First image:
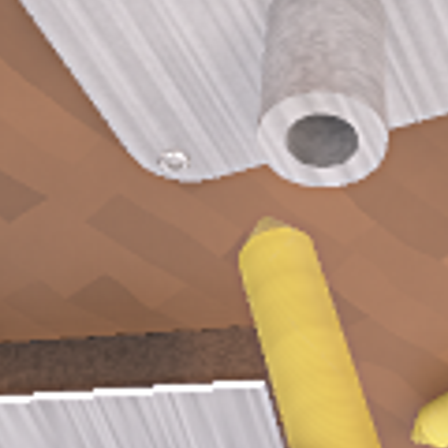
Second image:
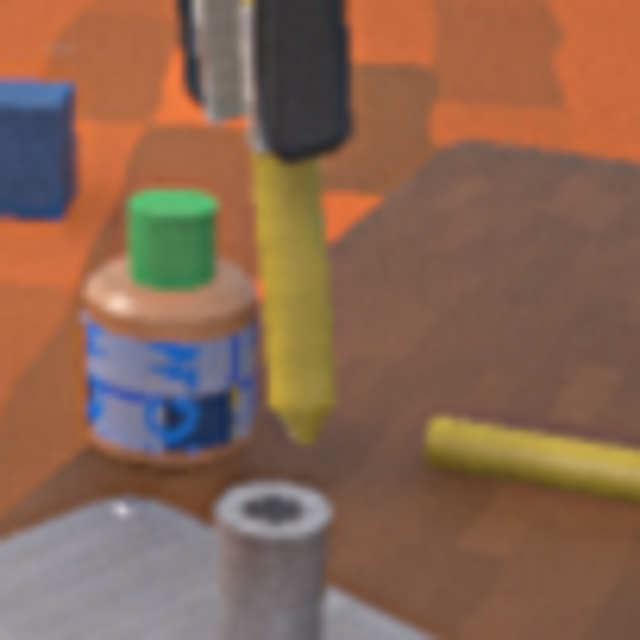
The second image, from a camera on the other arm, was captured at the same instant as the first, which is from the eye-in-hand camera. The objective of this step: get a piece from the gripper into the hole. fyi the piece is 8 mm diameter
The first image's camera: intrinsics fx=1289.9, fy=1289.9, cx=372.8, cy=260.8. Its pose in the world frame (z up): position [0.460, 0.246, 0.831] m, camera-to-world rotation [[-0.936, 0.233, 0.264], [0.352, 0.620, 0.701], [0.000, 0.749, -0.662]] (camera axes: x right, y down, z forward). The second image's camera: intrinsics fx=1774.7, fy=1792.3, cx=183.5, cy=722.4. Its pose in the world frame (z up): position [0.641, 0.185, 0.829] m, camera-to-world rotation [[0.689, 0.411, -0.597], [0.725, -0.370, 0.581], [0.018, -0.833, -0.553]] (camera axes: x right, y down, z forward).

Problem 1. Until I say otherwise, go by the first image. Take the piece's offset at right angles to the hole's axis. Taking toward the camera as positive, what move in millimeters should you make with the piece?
1.7 mm
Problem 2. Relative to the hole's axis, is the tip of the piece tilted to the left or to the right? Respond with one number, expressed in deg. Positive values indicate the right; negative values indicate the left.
-15.5
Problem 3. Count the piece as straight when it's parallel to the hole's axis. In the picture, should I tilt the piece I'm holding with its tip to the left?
No
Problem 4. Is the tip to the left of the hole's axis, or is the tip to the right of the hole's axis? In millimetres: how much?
5.6 mm left
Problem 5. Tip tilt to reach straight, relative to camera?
1.8° toward the camera.
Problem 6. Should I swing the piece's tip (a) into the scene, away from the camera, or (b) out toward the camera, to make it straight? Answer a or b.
b
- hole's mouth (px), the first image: [322, 141]
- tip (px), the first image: [266, 223]
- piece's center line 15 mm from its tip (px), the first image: [298, 328]
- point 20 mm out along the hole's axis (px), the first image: [317, 276]
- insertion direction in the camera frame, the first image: [0.00, -0.75, 0.66]
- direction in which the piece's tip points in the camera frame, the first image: [-0.27, -0.72, 0.64]
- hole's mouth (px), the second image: [274, 509]
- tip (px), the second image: [307, 442]
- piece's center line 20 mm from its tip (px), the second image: [295, 275]
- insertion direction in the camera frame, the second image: [-0.02, 0.83, 0.55]
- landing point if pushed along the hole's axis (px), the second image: [301, 527]
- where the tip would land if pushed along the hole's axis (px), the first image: [271, 149]
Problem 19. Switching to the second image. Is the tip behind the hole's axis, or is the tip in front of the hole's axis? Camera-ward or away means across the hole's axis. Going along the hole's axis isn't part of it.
in front
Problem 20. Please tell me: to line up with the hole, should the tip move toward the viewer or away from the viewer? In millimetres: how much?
4.5 mm away
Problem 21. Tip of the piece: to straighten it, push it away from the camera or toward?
Away
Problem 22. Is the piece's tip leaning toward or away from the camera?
It's leaning toward the camera.
